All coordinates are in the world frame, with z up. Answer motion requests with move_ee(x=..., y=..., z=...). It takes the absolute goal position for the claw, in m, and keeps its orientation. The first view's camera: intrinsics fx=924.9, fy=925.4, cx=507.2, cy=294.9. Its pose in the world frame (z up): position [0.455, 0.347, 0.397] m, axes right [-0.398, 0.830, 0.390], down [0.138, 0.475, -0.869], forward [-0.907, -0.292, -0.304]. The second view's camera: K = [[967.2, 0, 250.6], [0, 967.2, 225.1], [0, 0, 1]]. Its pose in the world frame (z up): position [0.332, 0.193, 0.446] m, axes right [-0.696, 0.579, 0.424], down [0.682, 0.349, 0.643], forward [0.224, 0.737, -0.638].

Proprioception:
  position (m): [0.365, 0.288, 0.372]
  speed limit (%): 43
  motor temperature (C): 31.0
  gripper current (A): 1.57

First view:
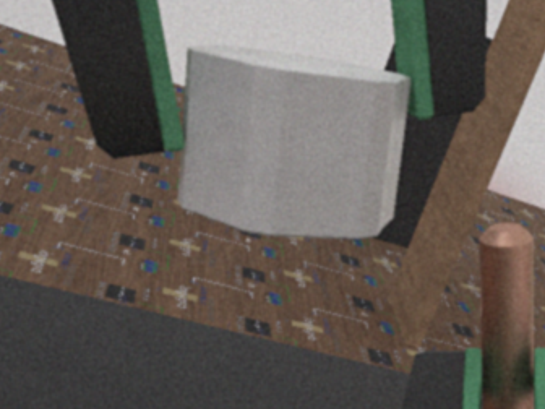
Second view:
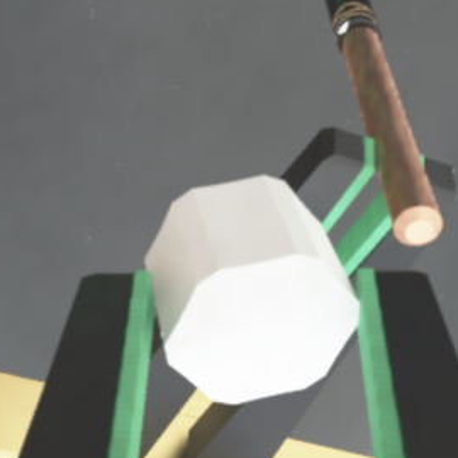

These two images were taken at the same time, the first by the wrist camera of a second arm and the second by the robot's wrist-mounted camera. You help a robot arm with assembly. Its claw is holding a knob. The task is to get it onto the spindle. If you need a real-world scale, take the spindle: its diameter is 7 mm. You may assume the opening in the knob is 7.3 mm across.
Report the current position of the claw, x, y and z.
[0.365, 0.288, 0.372]
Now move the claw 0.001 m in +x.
move_ee(x=0.366, y=0.288, z=0.372)
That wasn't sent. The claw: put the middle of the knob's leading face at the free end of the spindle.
move_ee(x=0.346, y=0.307, z=0.378)
